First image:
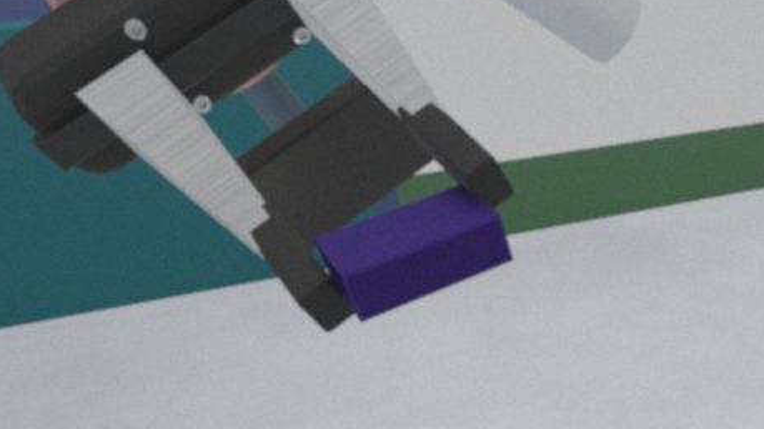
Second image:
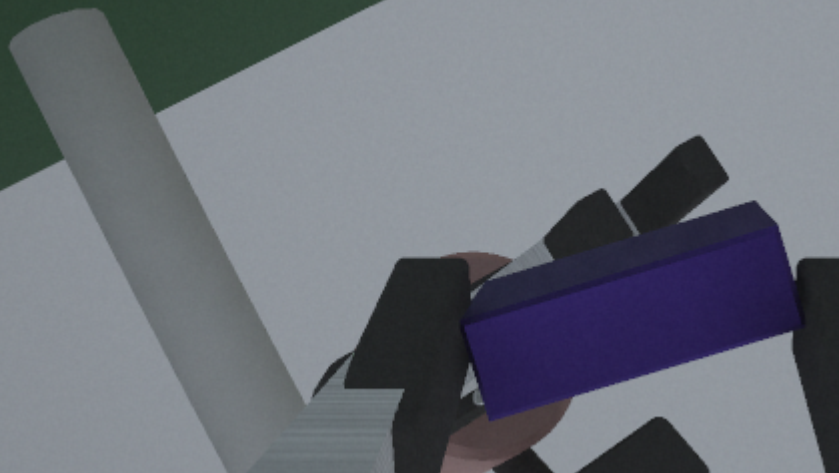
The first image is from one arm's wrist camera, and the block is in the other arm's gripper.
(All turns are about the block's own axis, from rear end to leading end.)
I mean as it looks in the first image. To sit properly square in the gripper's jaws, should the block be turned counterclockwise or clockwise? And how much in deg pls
Counterclockwise, 17 degrees
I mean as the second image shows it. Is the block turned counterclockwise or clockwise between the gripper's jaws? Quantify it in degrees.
Counterclockwise, 17 degrees
